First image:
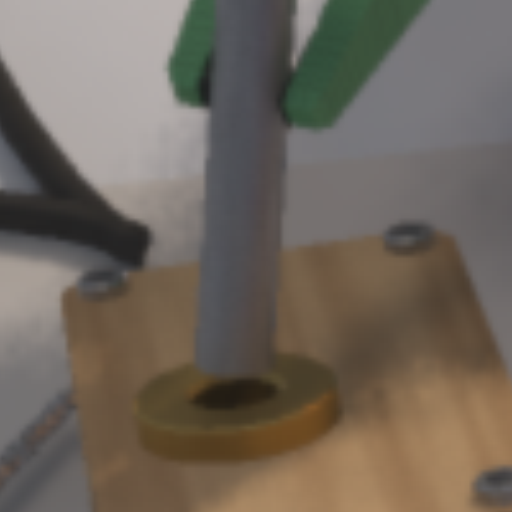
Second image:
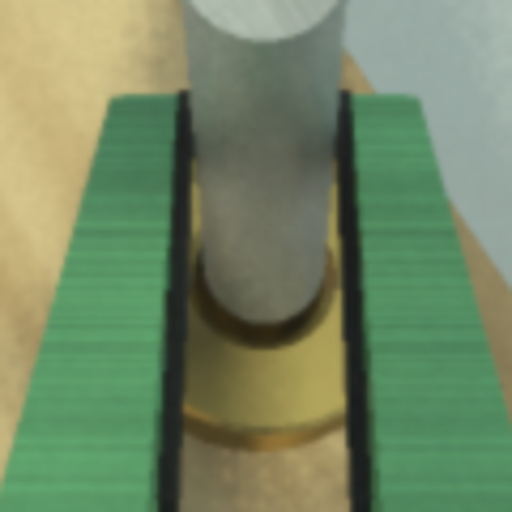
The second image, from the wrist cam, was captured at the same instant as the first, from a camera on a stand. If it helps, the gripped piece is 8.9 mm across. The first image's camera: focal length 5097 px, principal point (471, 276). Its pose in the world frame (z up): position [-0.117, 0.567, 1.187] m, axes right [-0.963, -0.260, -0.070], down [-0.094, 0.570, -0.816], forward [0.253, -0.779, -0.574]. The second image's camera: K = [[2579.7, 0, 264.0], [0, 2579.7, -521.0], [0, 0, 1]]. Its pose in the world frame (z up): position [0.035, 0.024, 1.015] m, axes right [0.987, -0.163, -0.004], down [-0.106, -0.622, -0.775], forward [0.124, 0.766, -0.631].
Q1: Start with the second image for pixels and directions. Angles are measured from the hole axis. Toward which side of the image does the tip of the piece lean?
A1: Right
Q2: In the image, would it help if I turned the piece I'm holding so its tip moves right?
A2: No
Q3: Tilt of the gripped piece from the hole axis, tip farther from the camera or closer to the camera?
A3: farther
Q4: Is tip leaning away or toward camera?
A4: away
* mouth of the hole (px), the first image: (234, 389)
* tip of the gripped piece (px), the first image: (233, 365)
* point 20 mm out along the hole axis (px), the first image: (212, 224)
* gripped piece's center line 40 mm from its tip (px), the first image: (254, 20)
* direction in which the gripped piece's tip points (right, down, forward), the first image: [-0.07, 0.96, 0.29]
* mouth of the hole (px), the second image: (260, 273)
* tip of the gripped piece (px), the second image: (264, 260)
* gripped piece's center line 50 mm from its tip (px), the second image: (264, 38)
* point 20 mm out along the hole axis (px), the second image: (299, 161)
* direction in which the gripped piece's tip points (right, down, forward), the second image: [0.00, 0.51, 0.86]
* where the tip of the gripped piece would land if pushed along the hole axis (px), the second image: (259, 275)
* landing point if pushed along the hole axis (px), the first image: (236, 389)
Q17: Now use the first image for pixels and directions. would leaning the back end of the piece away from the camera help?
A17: no
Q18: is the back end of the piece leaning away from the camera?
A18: yes
